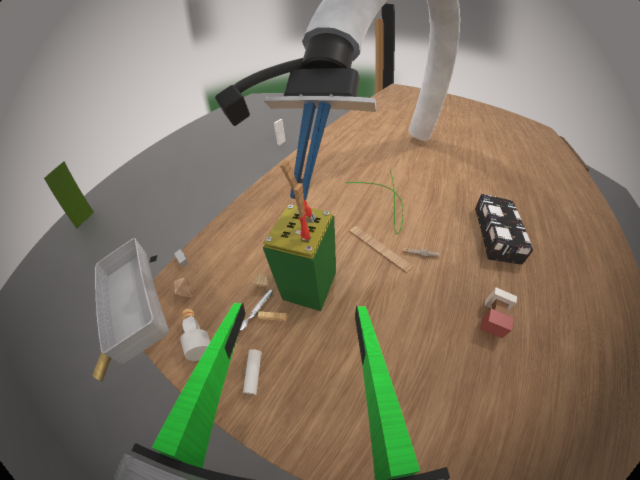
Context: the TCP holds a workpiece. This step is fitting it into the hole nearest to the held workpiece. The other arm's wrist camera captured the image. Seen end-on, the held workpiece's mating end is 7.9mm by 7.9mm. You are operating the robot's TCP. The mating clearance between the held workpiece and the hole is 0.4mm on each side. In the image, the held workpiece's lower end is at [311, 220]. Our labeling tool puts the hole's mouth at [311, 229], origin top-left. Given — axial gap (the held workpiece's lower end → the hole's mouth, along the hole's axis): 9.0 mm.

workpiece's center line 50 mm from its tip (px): [293, 182]
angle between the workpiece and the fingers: 49 degrees
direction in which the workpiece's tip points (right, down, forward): [0.33, 0.72, 0.60]
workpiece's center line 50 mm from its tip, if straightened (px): [306, 182]
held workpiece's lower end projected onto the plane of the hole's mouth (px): [312, 226]
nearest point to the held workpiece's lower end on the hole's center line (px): [310, 223]
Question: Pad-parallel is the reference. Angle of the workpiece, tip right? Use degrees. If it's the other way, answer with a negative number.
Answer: 16
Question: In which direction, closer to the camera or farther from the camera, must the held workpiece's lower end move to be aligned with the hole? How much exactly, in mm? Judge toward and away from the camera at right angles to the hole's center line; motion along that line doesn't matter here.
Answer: closer, 3.7 mm
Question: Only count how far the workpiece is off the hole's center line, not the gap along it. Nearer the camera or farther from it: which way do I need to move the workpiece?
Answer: Nearer the camera.
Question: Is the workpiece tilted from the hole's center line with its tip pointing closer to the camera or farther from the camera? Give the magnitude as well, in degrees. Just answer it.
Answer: closer, 7 degrees
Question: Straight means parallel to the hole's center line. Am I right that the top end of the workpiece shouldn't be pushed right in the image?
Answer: No
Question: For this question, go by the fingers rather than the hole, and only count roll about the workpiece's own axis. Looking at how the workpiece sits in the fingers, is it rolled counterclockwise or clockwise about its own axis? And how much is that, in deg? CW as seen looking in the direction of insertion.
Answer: Unclear from this view: somewhere between 15 degrees clockwise and 32 degrees counterclockwise. A closer look or another angle would help.
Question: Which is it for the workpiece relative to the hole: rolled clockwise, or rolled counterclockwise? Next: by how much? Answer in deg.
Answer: Hard to tell from this view: somewhere between 37 degrees clockwise and 10 degrees counterclockwise. I'd look again from closer, or from another side.
